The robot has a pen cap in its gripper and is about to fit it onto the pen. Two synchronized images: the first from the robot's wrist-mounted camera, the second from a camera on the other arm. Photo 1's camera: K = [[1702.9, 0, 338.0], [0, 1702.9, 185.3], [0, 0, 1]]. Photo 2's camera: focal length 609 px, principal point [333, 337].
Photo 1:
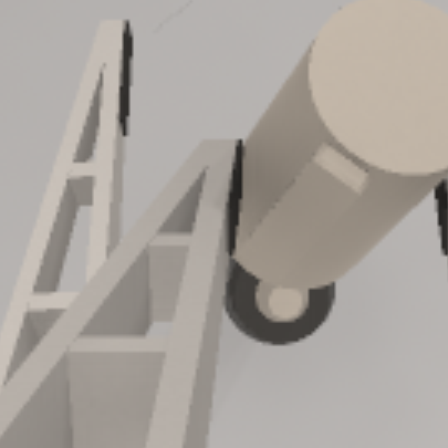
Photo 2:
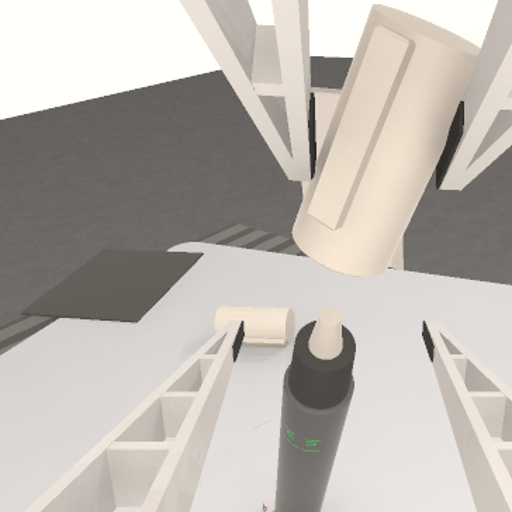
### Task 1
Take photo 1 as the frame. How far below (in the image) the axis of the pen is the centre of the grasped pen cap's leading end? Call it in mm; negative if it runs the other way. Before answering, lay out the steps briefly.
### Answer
Leading end at [293, 213], pen at [285, 301]
Gap along the axis ≈ 6.6 mm
Pushed straight on, it lands at [290, 212]
Its miss has a component of 89.9 px toward the top of the picture
Scale that way ≈ 8.27 px/mm
Offset = 89.9 / 8.27 = 10.9 mm
Answer: -10.9
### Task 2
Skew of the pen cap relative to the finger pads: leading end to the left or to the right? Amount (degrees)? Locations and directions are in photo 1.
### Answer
Left, 17°
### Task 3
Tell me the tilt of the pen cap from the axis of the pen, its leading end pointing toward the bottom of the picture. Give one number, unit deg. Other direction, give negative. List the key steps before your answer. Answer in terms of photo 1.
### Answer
Leading end at [293, 213]
30 mm back along its center line: [373, 117]
If it were straight, that would be at [305, 220]
The difference has a component of 103.5 px toward the top of the picture
At about 9.97 px/mm, that's 103.5 / 9.97 = 10.4 mm
Its tail end leans asin(10.4 / 30) = 20° that way, so its leading end points toward the bottom of the picture
Answer: 20
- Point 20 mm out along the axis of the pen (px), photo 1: [292, 316]
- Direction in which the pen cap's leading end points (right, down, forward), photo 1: [-0.30, 0.34, 0.89]
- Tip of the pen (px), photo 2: [330, 316]
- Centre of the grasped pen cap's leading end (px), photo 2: [340, 248]
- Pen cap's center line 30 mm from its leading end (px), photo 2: [406, 88]
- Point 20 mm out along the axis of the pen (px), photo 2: [342, 243]
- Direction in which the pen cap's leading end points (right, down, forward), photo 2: [-0.34, 0.76, 0.56]
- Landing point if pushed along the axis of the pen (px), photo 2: [336, 270]
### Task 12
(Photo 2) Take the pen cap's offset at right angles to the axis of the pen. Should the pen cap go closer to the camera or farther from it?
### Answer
Closer
